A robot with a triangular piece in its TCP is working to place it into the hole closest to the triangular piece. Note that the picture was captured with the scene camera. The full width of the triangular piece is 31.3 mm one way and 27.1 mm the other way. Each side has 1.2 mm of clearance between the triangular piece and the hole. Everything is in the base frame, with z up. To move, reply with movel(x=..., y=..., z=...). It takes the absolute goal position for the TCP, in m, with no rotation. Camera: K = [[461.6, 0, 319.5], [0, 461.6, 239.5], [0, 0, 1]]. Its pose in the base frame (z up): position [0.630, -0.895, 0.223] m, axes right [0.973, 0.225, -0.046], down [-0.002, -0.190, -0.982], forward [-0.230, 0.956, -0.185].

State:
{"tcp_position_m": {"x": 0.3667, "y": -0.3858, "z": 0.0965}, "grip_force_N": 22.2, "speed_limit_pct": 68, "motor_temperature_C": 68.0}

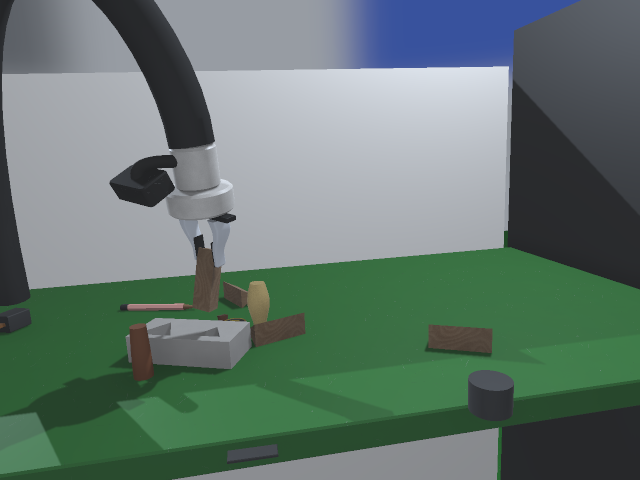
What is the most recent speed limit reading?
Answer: 68%
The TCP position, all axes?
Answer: {"x": 0.3667, "y": -0.3858, "z": 0.0965}
